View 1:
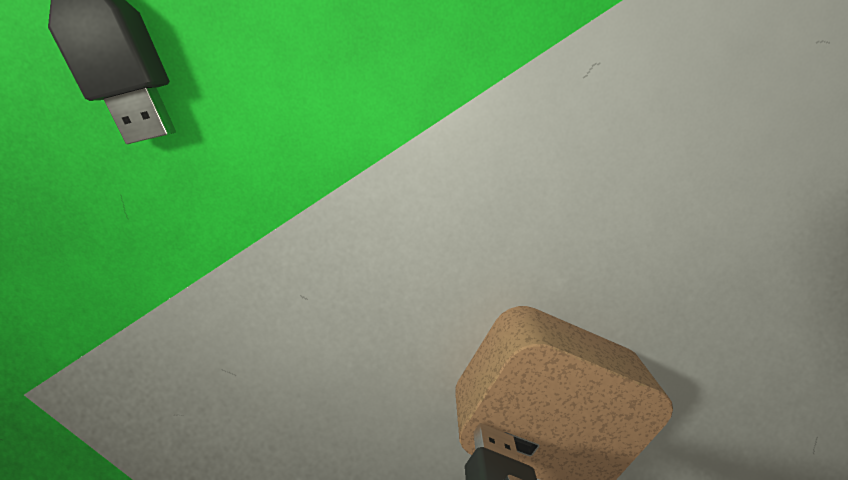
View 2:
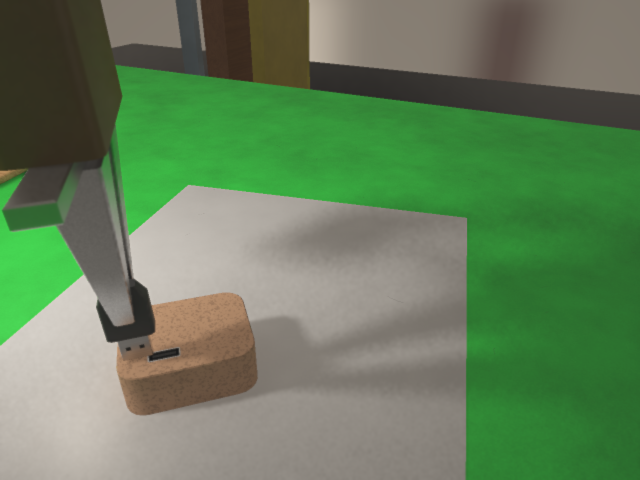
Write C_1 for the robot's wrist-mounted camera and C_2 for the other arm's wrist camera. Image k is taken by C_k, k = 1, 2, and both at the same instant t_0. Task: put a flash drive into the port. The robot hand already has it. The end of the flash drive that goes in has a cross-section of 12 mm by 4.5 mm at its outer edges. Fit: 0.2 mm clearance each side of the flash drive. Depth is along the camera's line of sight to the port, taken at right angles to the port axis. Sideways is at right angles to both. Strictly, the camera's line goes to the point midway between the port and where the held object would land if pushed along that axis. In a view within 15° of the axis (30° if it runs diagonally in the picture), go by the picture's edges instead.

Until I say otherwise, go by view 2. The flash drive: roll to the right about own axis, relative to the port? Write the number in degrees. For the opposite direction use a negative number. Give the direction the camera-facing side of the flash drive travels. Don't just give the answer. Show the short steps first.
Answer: Across its tip, its midline runs from (123, 357) to (153, 351)
Matched to the port, that would run from (123, 358) to (153, 351)
So it's rolled about 1° to the left
Final answer: -1

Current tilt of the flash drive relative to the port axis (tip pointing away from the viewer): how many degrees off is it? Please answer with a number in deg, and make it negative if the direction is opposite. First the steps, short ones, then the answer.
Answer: If it were straight, the flash drive would be seen about 49° from end-on
It's seen about 52° from end-on
Its rear end leans 52 - 49 = 3° away from the viewer, so its tip points toward the viewer
Final answer: -3

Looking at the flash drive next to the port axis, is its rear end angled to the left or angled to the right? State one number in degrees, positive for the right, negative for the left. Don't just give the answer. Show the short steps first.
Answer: Tip at (138, 354)
10 mm back along its center line: (133, 336)
If it were straight, that would be at (133, 336)
The difference has a component of 0.6 px to the left
At about 2.67 px/mm, that's 0.6 / 2.67 = 0.2 mm
Its rear end leans asin(0.2 / 10) = 1° that way, so its tip points to the right
Final answer: -1
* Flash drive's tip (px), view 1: (493, 434)
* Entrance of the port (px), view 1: (517, 444)
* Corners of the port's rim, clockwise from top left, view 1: (504, 432), (538, 445), (530, 455), (497, 443)
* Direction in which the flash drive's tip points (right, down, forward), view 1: [0.00, -0.33, 0.95]
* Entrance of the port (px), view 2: (164, 354)
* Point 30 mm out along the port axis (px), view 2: (151, 297)
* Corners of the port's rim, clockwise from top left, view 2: (148, 353), (178, 347), (179, 355), (148, 361)
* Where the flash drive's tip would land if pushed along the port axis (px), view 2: (139, 357)
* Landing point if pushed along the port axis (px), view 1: (492, 430)
